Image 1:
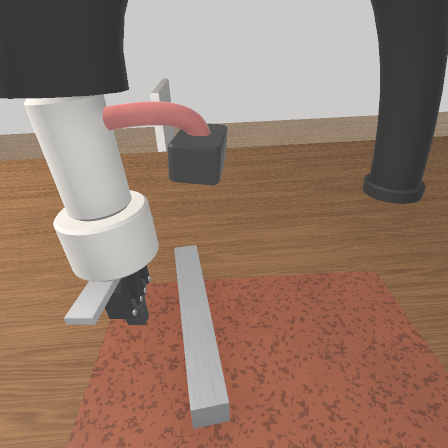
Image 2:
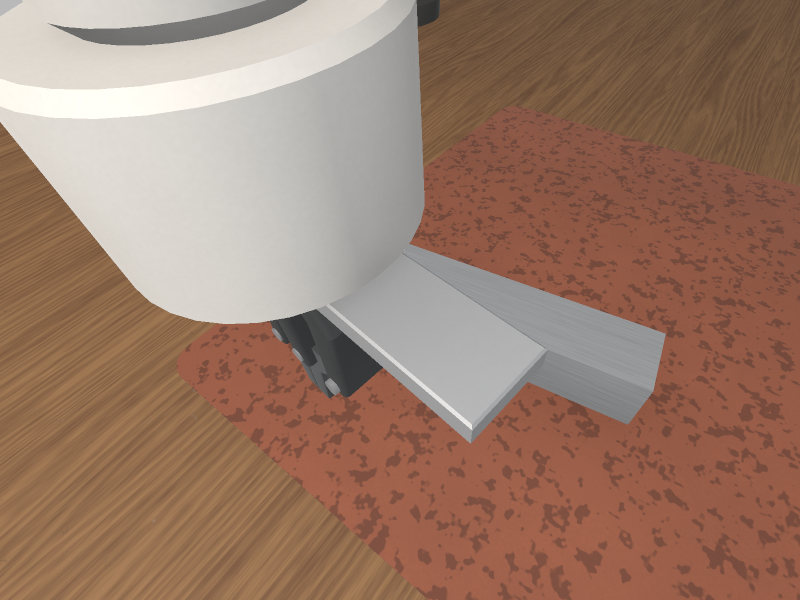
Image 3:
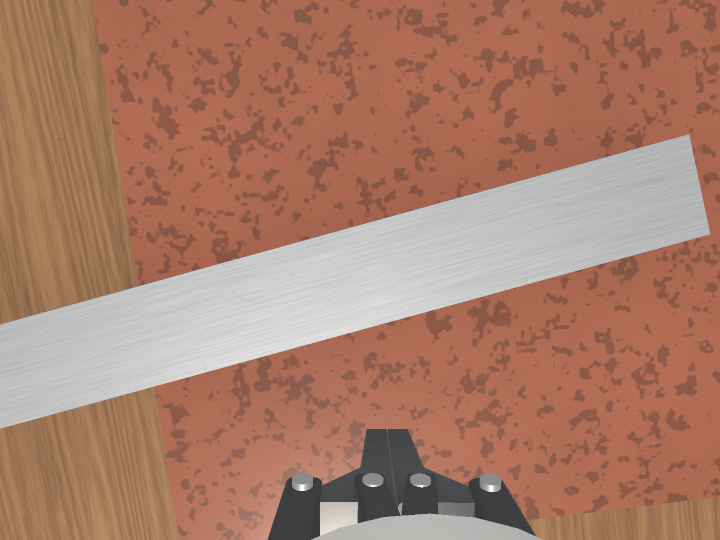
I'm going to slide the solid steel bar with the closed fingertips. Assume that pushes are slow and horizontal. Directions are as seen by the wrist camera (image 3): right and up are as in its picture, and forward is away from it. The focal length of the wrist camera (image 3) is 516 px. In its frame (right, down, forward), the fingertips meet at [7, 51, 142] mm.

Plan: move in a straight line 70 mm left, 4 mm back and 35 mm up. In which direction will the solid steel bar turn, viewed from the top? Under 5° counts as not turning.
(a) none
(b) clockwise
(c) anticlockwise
b

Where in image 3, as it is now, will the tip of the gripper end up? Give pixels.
[125, 330]

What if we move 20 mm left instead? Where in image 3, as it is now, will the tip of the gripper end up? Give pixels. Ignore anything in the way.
[314, 456]

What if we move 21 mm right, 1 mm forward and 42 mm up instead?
[463, 304]
